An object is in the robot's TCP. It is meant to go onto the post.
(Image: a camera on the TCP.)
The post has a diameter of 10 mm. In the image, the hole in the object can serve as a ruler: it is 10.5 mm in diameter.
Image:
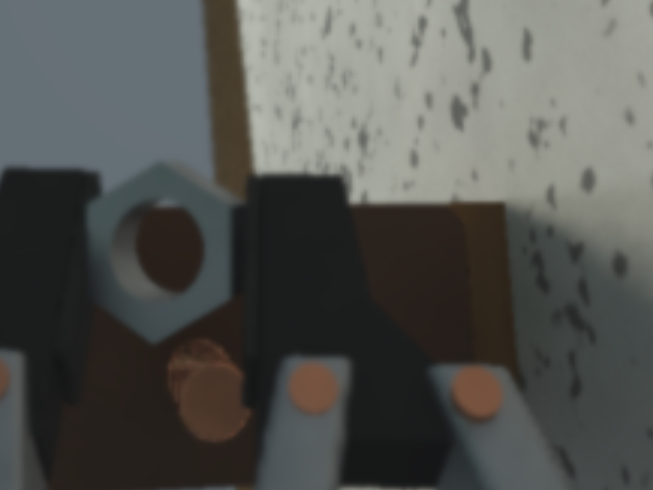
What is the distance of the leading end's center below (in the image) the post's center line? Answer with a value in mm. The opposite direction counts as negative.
-21.3

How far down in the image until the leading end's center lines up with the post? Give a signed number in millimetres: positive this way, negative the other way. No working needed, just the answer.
21.3

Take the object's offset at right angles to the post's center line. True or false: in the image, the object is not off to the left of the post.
False

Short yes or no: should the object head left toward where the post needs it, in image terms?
No

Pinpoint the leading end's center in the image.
(178, 244)

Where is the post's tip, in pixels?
(215, 401)

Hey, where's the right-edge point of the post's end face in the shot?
(250, 400)

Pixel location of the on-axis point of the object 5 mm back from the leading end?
(166, 247)

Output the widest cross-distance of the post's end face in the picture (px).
79

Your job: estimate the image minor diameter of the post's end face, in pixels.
70

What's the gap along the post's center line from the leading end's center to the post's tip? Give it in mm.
Hard to tell from nearly end-on: roughly 16 to 31 mm. A look from the side would help.

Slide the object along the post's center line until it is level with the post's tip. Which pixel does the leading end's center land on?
(163, 235)

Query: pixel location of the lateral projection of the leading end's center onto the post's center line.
(243, 448)

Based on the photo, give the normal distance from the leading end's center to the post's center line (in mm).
22.6

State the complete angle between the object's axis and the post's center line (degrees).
21.2
